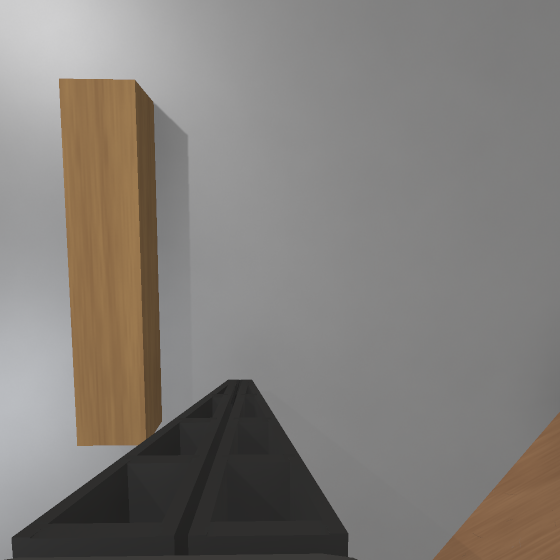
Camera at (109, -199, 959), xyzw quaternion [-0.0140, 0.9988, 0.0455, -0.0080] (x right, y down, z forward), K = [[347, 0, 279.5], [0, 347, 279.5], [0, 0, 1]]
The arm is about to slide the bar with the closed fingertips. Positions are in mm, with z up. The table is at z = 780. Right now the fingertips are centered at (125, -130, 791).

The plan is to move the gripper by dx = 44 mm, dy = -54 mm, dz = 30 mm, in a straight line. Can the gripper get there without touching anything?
Yes.
